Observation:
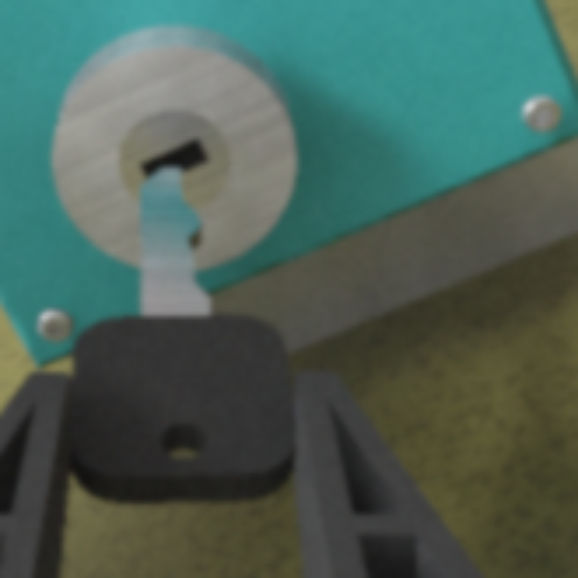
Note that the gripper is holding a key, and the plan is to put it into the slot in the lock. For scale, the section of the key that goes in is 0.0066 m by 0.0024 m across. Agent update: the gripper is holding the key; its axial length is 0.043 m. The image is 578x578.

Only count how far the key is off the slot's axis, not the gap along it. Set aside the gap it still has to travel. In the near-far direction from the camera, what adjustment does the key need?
Move it farther from the camera.
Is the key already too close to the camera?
Yes
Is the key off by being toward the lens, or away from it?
Toward the lens, 1 mm.
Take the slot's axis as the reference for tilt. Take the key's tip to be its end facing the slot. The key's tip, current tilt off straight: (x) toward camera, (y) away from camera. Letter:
x
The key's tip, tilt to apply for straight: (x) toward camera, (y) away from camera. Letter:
y
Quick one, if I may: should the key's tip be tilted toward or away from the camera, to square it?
Away
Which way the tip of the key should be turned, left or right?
It should be turned to the right.
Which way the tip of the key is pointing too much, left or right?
It points too much to the left.
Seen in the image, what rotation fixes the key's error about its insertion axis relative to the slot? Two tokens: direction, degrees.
anticlockwise 26
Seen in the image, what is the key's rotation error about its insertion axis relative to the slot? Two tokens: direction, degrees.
clockwise 26
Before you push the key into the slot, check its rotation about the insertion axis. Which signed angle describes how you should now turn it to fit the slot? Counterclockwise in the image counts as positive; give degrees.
+26°
